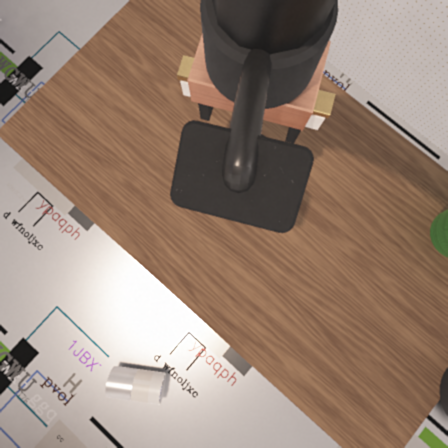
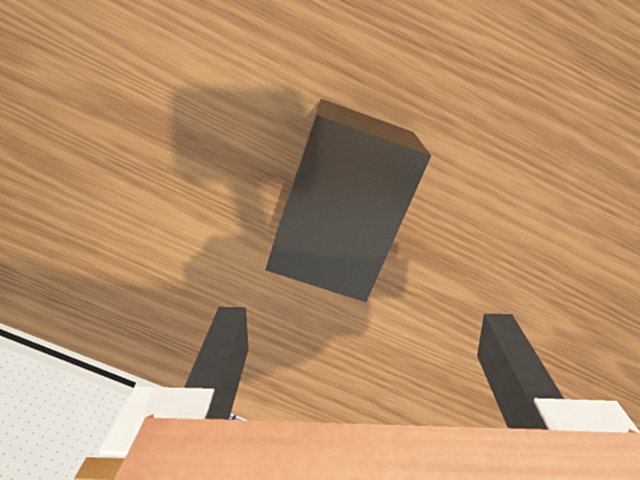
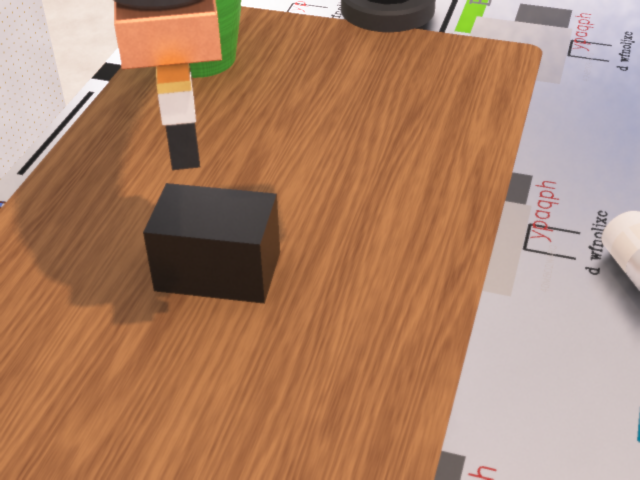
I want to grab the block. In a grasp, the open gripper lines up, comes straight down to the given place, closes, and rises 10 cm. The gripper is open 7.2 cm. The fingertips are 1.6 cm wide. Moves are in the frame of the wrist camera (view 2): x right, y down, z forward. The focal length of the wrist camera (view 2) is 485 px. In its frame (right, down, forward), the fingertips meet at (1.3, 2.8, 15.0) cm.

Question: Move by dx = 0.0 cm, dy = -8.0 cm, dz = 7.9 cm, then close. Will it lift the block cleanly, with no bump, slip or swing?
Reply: Yes.

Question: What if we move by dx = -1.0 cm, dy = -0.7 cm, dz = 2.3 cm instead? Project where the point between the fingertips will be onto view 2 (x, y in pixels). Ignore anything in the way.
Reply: (330, 301)

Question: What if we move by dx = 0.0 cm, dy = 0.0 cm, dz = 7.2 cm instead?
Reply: (349, 301)

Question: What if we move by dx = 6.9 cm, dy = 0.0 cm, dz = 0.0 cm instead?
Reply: (584, 331)

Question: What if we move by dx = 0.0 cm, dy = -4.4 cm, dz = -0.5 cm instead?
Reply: (364, 188)

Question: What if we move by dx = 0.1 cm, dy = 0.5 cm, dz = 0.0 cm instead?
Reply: (367, 346)

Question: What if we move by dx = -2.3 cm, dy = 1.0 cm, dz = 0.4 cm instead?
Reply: (290, 359)

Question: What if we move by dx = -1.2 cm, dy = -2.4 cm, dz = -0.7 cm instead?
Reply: (325, 253)
